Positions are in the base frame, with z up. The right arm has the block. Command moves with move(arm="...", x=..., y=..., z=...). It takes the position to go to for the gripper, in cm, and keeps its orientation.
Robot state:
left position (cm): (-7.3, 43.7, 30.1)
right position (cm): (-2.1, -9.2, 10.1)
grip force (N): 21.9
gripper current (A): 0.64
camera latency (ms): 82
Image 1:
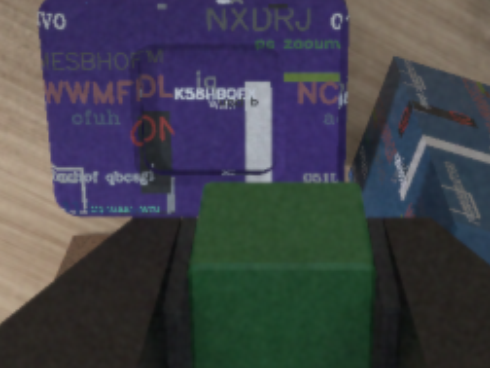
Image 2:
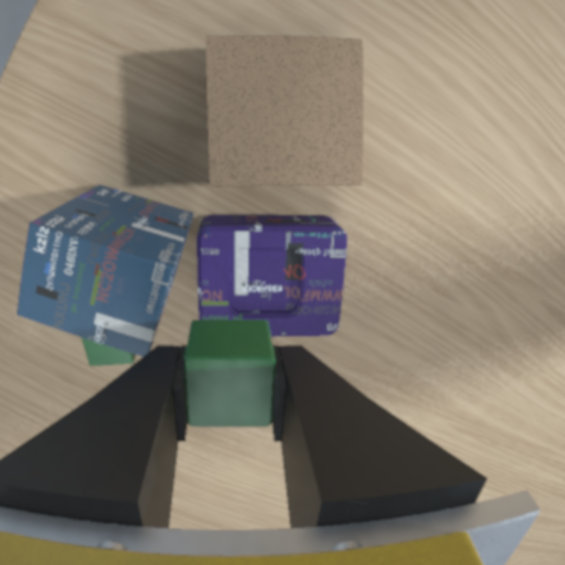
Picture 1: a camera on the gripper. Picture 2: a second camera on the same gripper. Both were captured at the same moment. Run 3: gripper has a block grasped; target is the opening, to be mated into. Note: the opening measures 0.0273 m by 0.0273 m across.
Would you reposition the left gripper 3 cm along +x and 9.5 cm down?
move(arm="left", x=-4.3, y=43.7, z=20.6)
